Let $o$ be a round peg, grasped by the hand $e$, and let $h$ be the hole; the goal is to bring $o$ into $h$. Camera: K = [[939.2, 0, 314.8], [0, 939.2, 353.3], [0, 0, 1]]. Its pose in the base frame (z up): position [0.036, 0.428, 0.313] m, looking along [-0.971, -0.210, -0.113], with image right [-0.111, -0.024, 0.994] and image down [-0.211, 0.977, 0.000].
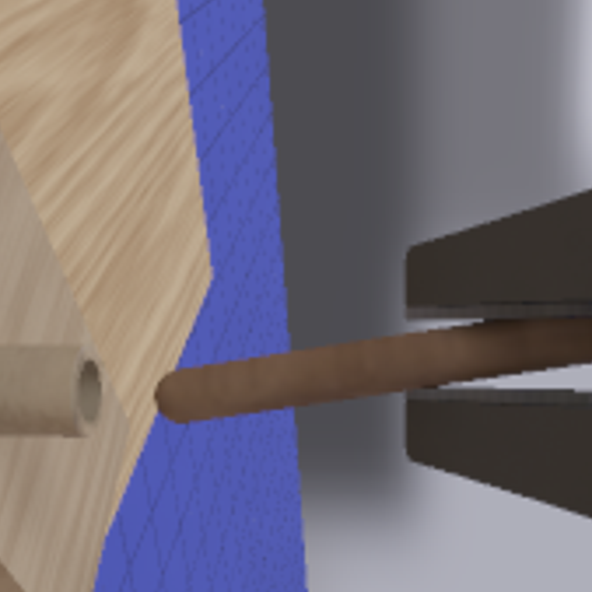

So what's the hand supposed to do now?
Tilt the round peg's tail end 9° toward the bottom of the picture and 3° away from the viewer, pivoting on its tip. Shift the round peg 1 mm toward the top of the picture and 3 mm toward the viewer. Then slide it straight in.
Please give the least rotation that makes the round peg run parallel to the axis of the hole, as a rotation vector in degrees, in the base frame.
[-8, -4, 0]
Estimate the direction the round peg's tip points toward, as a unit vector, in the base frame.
[-0.08, 0.14, -0.99]
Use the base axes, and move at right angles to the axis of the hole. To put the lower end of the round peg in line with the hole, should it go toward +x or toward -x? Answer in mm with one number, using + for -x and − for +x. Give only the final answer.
-4
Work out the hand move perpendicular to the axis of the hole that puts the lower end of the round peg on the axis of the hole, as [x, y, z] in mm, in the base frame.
[3.6, -0.5, 0.0]
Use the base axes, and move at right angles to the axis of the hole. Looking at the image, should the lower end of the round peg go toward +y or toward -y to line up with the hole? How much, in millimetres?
0 mm
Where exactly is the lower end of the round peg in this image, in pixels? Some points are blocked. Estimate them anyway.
(156, 400)
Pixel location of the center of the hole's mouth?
(90, 390)
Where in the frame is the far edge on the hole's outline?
(101, 391)
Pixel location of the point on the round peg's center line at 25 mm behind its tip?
(354, 370)
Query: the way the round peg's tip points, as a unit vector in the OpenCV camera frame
[-0.98, 0.15, 0.16]
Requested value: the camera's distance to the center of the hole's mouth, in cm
11.7 cm
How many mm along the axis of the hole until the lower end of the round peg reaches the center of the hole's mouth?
7 mm
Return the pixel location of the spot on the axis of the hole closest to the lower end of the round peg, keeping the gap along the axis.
(148, 391)
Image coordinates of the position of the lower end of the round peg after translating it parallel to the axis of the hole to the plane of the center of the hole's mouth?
(99, 399)
